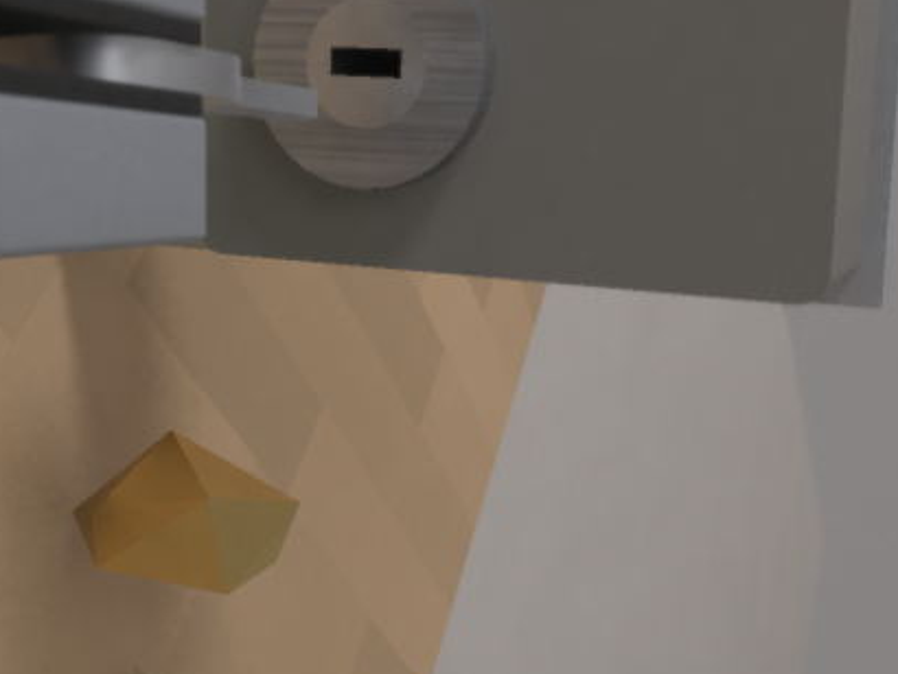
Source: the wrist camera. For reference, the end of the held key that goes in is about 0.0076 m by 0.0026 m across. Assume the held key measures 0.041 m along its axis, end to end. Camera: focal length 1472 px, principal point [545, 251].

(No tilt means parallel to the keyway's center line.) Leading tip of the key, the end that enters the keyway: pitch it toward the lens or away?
Away

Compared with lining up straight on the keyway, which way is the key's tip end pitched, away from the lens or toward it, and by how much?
Toward the lens, 4°

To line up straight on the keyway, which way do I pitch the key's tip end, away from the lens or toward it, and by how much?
Away from the lens, 4°

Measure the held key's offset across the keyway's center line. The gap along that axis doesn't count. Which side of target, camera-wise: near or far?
Far.

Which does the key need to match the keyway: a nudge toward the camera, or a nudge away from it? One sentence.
It needs a nudge toward the camera.

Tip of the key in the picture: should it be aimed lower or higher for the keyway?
higher

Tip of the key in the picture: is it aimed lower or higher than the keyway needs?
lower

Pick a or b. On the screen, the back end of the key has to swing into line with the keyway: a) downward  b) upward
a

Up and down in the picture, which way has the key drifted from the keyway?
Down

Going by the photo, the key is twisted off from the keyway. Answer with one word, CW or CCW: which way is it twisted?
CCW
